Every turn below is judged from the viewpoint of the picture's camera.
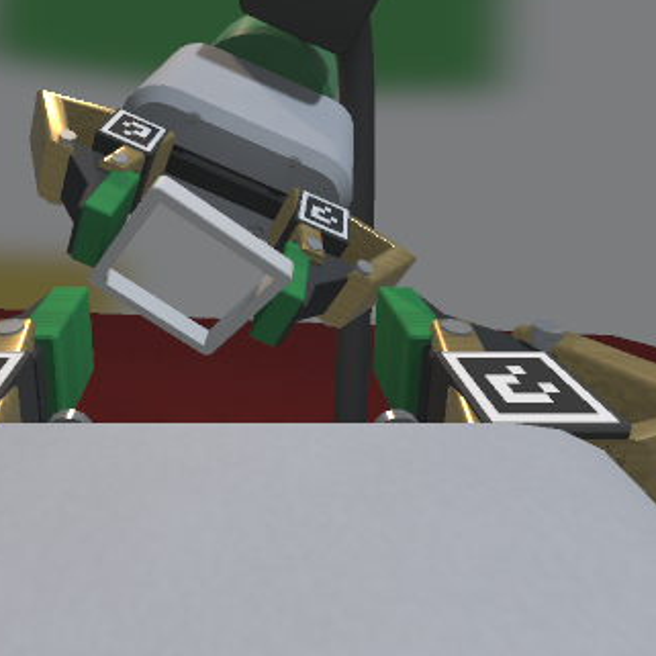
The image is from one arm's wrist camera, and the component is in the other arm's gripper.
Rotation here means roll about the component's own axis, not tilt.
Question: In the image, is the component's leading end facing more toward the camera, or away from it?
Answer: toward
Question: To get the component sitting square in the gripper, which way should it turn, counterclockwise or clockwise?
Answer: counterclockwise
